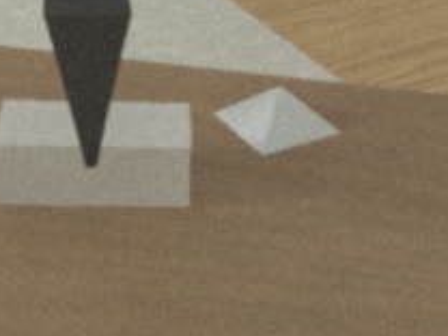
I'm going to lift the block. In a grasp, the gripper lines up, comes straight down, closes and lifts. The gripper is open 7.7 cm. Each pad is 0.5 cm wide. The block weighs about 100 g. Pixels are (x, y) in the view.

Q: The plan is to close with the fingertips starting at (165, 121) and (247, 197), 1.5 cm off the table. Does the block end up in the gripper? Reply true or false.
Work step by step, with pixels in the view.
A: Way in: clear.
The fingers overlap it by 1.6 cm from their tips.
They meet a corner or a slope.
That's too steep for friction to hold.
Answer: false
